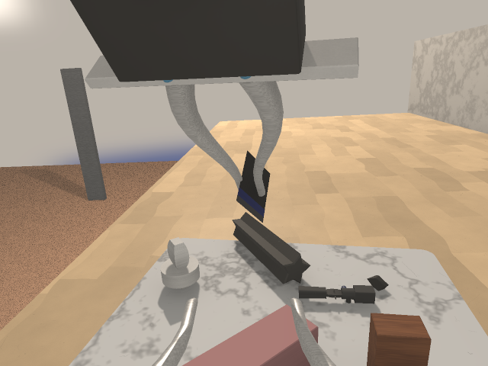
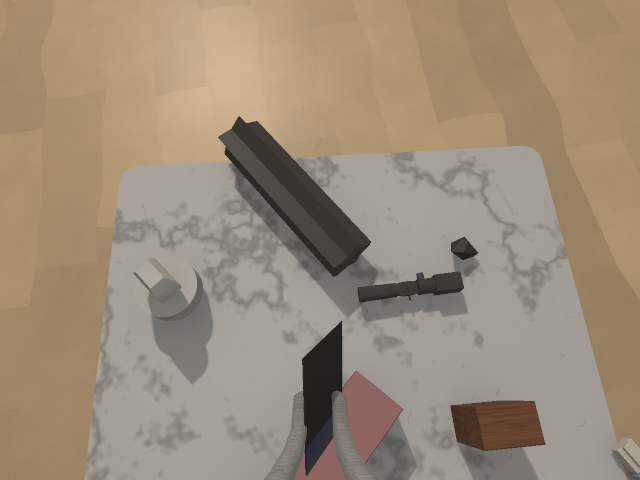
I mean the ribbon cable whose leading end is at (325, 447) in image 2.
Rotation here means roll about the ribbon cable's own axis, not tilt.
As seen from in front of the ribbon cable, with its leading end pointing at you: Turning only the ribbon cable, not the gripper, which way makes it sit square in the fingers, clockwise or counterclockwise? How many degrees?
Clockwise, 26.9°

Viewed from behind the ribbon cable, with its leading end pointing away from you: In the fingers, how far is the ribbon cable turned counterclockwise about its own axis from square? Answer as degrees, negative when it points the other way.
-26.9
